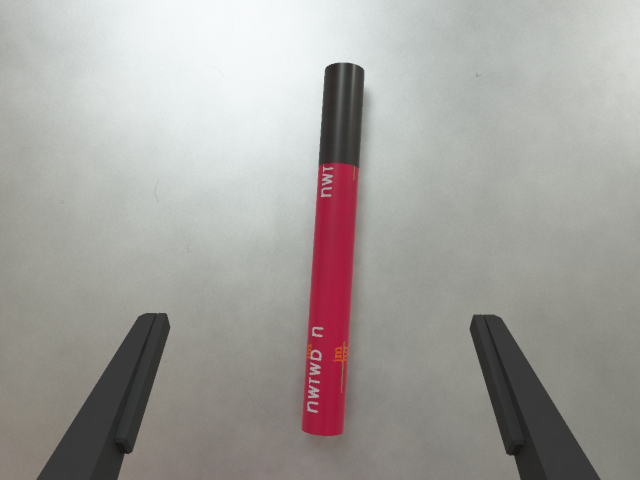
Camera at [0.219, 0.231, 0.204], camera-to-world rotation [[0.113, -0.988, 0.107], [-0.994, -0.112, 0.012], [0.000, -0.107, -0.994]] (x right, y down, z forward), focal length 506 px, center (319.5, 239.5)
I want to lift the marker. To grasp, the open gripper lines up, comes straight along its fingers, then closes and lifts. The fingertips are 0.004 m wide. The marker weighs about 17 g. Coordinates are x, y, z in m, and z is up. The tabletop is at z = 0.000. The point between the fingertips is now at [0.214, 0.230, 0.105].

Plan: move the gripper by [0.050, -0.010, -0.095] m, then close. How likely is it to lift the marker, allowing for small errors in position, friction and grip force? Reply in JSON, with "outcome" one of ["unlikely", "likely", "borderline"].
{"outcome": "likely"}
